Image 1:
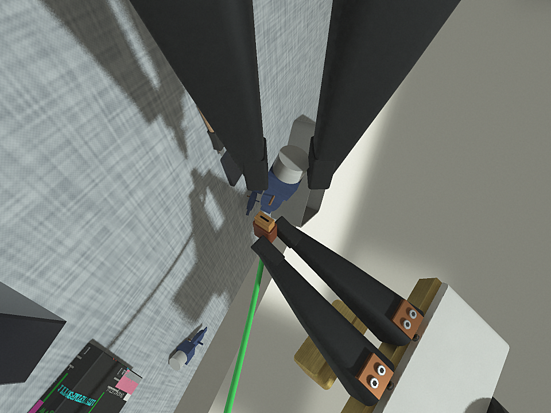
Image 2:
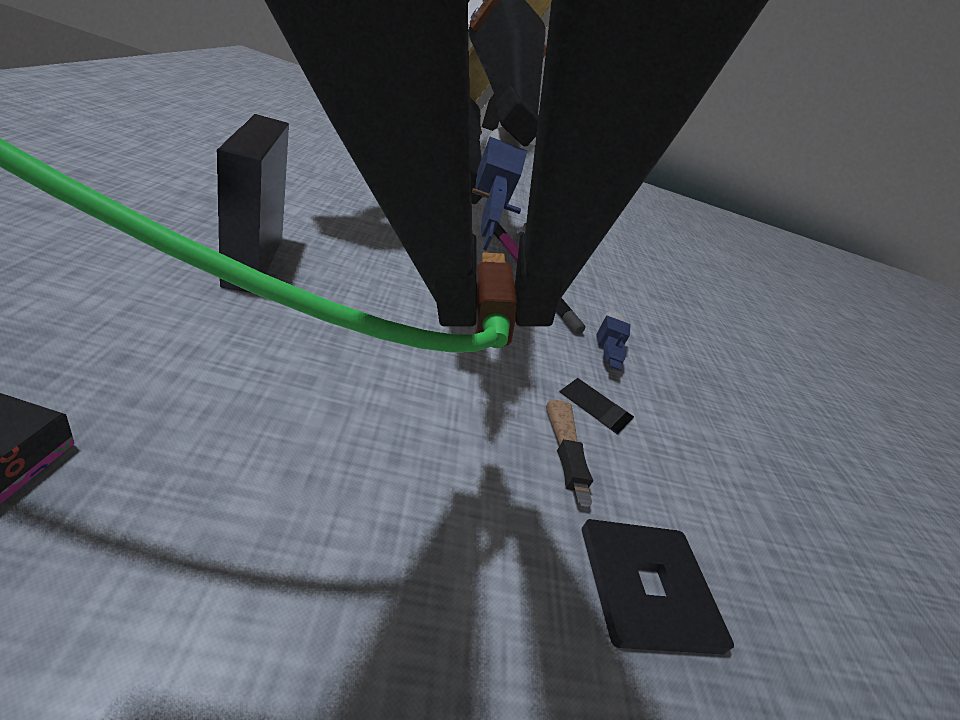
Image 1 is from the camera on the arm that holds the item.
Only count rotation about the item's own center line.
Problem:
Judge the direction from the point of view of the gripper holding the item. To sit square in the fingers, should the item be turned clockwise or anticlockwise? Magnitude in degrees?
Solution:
23 degrees anticlockwise
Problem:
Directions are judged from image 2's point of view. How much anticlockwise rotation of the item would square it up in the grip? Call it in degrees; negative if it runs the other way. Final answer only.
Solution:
-23
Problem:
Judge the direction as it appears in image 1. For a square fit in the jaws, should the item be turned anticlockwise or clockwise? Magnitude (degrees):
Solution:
23 degrees anticlockwise
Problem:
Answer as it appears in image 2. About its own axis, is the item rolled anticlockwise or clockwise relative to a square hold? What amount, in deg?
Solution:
23 degrees anticlockwise
